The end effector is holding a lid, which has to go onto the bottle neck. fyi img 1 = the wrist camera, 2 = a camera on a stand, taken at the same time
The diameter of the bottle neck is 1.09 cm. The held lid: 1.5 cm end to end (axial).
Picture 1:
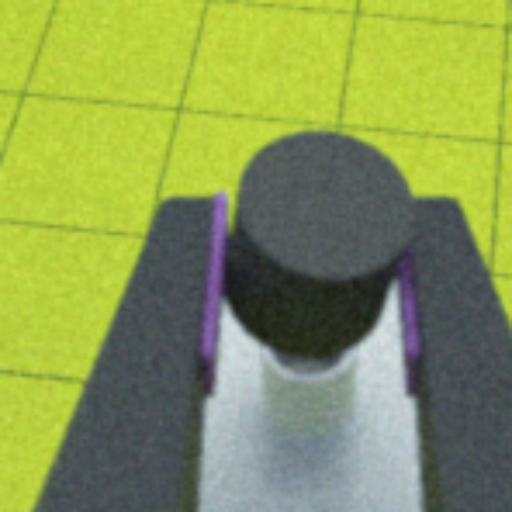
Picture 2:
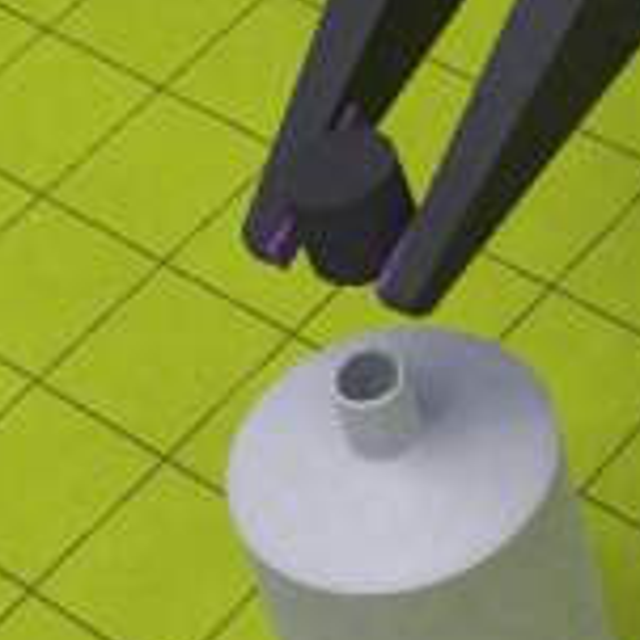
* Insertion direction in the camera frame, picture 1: [0.00, 0.67, 0.74]
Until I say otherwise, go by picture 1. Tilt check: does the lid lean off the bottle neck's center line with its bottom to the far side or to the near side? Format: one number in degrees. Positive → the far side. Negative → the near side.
3
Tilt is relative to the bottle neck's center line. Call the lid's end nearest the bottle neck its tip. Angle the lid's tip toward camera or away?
toward
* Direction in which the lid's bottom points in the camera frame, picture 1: [-0.14, 0.63, 0.77]
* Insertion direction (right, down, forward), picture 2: [0.19, 0.74, 0.64]
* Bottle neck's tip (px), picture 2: (367,376)
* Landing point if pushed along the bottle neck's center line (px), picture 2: (396,343)
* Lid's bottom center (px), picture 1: (304,287)
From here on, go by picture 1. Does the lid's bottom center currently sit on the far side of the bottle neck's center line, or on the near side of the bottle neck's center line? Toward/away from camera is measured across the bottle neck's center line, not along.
Near side
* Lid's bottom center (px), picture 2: (368,247)
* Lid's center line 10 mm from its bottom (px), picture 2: (347,192)
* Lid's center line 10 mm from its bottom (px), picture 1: (319,229)
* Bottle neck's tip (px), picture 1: (308,341)
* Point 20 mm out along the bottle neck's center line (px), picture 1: (308,231)
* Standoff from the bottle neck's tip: 20.0 mm
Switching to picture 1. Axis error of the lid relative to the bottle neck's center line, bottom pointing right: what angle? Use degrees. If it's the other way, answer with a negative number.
-8
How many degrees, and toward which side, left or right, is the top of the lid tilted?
8 degrees, right
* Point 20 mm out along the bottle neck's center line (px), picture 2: (337,281)
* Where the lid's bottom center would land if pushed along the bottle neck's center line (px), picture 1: (305,395)
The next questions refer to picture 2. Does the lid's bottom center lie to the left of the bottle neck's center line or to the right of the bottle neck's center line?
Right
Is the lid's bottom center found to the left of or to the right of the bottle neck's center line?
Right
